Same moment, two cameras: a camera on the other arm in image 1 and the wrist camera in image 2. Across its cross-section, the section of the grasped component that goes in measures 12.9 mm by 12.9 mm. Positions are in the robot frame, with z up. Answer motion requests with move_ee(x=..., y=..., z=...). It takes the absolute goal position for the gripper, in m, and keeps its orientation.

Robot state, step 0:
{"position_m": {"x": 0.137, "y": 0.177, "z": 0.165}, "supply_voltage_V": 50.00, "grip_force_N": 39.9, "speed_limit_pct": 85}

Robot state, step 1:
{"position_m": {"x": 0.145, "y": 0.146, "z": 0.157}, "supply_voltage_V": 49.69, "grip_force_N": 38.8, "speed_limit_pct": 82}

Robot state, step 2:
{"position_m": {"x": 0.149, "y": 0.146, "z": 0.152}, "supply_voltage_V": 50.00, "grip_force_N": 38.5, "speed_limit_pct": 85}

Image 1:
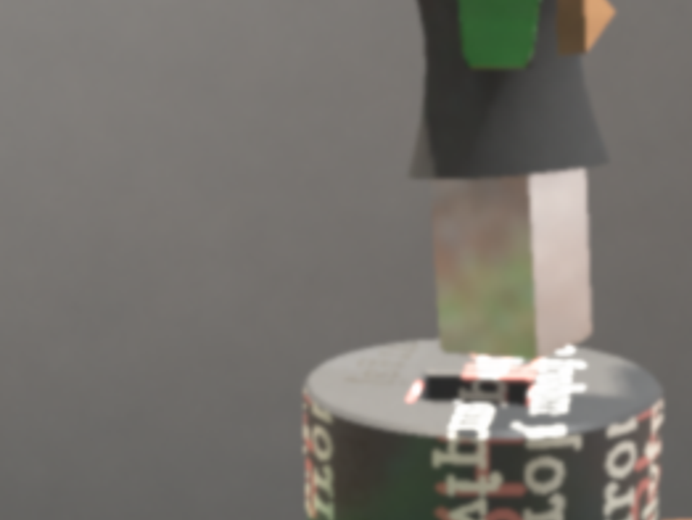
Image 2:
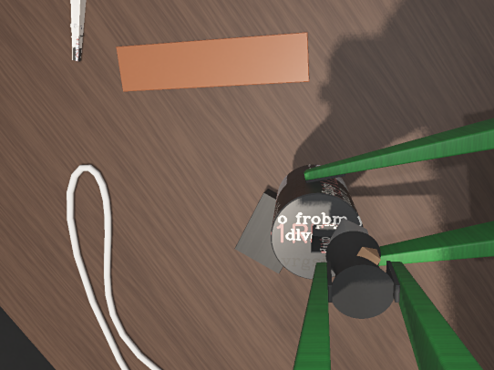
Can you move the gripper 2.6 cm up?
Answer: move_ee(x=0.149, y=0.146, z=0.178)

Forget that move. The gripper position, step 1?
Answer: {"x": 0.145, "y": 0.146, "z": 0.157}

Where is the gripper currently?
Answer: {"x": 0.149, "y": 0.146, "z": 0.152}
